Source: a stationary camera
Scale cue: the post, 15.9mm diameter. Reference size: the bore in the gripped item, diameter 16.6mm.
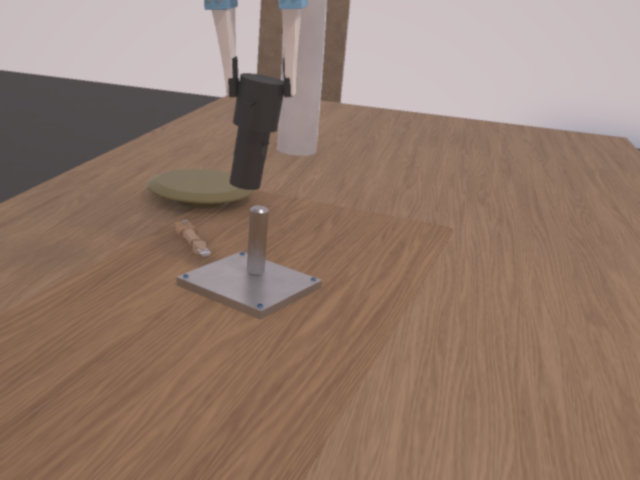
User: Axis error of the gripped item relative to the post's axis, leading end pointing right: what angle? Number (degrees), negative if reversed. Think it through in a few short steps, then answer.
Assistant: Leading end at (244, 184)
50 mm back along its center line: (254, 127)
If it were straight, that would be at (247, 126)
The difference has a component of 7.0 px right
At about 1.23 px/mm, that's 7.0 / 1.23 = 5.7 mm
Its upper end leans asin(5.7 / 50) = 7° that way, so its leading end points left
Answer: -7
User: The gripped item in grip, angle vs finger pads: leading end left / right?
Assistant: left
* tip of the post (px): (259, 207)
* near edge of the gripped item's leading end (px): (244, 189)
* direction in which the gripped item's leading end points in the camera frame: [-0.20, 0.92, 0.35]
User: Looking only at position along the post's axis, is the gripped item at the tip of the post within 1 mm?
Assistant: no
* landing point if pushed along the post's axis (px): (243, 205)
